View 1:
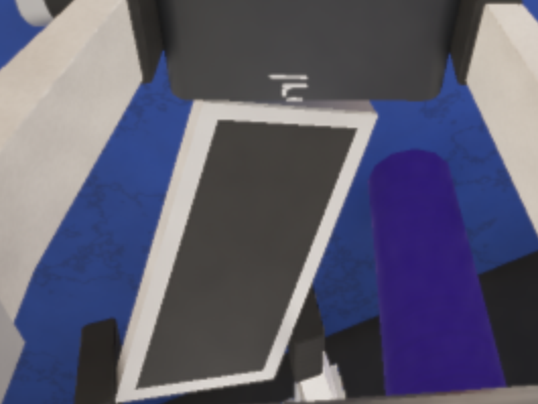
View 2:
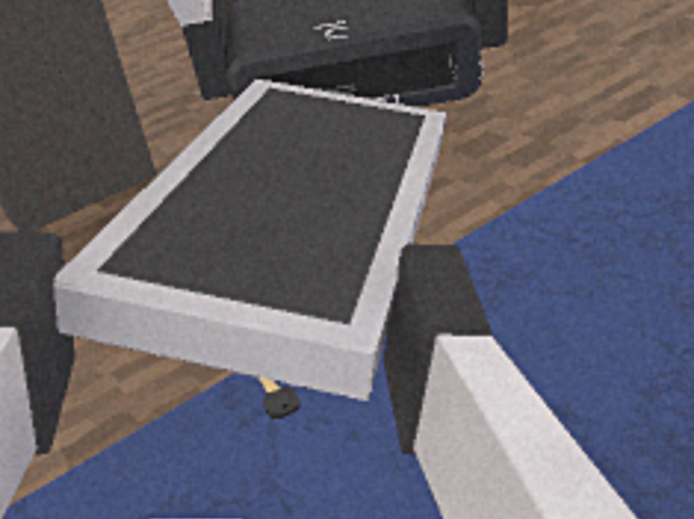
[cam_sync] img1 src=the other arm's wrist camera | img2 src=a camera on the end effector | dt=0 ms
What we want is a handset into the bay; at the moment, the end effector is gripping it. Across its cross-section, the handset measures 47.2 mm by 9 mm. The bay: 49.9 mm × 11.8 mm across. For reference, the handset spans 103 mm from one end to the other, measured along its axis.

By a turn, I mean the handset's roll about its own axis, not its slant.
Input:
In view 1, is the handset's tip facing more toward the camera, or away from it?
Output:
toward
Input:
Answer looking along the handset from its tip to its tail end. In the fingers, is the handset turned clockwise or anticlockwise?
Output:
anticlockwise
